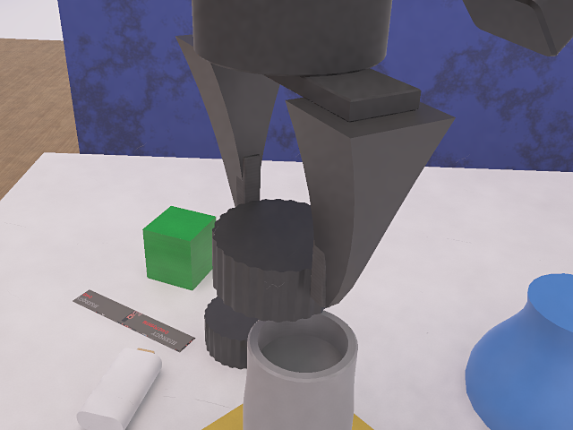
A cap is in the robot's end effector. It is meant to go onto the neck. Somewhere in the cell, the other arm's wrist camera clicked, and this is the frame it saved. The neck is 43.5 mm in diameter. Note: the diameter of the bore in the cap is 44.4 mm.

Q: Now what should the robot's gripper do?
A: Shift the cap 11.3 mm right and 10.5 mm closer to the camera. Then guide it straight on.

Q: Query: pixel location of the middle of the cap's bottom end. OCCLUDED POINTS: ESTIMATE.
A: (276, 279)

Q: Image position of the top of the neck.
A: (302, 339)

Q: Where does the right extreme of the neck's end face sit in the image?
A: (355, 342)

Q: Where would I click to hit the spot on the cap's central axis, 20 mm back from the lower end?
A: (279, 236)

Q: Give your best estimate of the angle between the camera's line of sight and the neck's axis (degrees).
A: 48.7 degrees

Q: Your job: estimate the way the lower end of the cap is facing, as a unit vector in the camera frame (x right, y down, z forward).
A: [-0.06, 0.86, 0.51]

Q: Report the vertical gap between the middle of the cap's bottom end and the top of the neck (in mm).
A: 20.7 mm

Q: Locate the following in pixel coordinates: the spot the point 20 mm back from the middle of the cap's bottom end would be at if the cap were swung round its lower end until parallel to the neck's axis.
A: (278, 235)

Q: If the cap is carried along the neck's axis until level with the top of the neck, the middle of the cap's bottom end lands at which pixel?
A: (275, 320)
